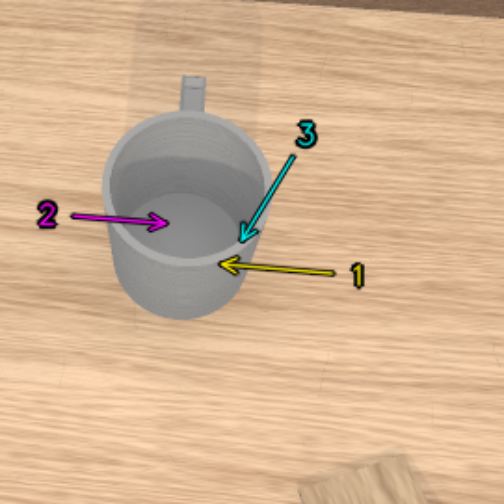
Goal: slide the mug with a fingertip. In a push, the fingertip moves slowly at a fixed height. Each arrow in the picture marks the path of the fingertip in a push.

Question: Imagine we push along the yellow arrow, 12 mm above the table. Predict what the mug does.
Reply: It slides, and turns clockwise by about 25° (seen from above).

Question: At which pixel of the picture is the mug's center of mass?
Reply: (183, 215)
